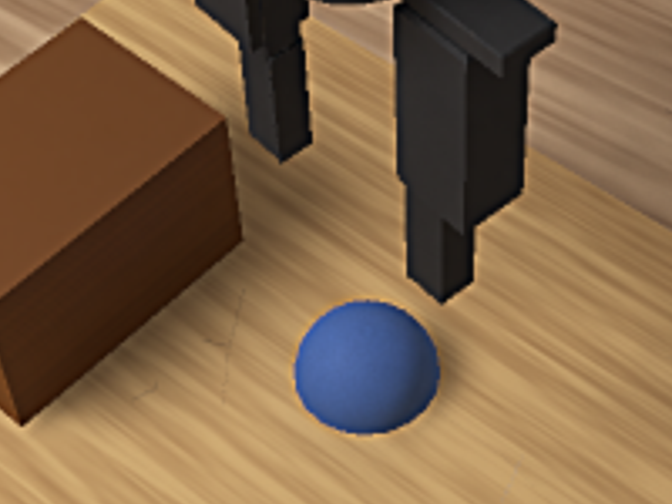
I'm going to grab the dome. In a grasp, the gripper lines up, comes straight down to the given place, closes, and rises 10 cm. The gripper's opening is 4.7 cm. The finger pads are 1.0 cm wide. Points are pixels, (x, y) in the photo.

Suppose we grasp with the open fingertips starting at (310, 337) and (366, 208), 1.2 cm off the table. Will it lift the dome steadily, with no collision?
No.
